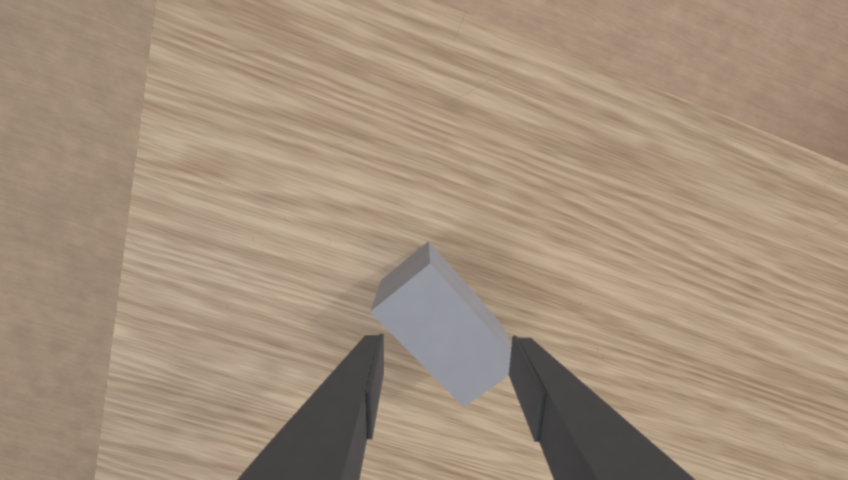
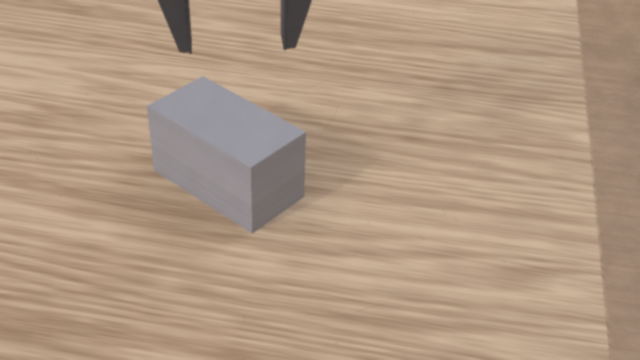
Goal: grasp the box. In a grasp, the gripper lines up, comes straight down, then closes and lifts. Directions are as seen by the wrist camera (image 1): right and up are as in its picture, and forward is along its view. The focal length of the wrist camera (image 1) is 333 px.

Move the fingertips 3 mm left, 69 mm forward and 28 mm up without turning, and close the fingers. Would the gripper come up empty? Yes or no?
Yes
